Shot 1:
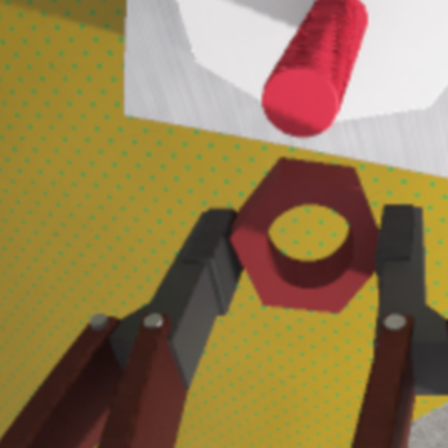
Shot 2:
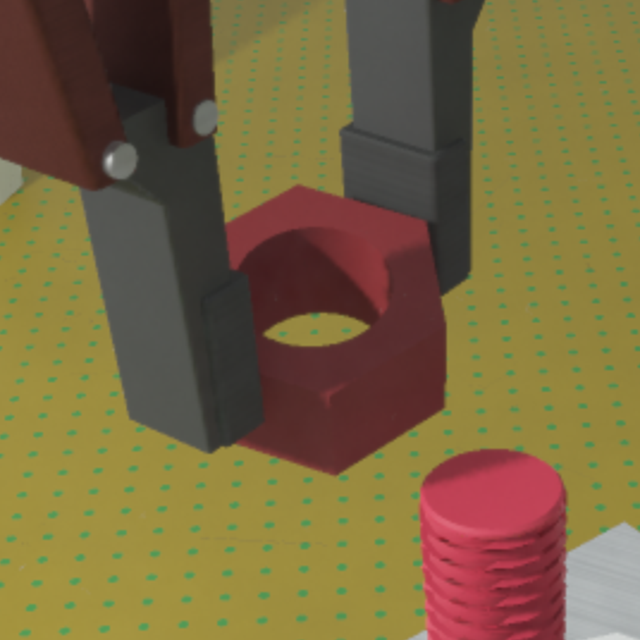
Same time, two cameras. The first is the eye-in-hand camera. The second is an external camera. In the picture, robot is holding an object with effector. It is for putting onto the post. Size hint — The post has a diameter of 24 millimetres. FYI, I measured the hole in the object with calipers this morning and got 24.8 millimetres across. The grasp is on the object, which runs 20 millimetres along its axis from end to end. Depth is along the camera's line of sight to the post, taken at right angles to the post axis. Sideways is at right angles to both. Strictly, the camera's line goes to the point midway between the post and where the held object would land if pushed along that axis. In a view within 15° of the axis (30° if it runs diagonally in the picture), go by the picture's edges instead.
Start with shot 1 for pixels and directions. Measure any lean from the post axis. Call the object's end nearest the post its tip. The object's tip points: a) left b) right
a

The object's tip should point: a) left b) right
b

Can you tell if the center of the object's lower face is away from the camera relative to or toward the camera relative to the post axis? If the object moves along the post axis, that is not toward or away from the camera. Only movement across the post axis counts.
Away

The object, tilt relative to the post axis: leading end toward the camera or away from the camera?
Away

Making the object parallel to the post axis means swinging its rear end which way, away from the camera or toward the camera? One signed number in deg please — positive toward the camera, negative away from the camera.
-17
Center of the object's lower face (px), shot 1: (308, 222)
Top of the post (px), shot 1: (299, 103)
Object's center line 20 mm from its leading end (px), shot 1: (310, 247)
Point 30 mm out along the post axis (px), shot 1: (277, 153)
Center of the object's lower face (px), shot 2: (319, 370)
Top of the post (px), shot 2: (492, 487)
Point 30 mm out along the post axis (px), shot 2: (487, 323)
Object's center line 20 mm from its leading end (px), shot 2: (313, 286)
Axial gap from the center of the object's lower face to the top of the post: 10.0 mm
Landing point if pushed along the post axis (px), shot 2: (324, 420)
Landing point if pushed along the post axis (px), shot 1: (313, 204)
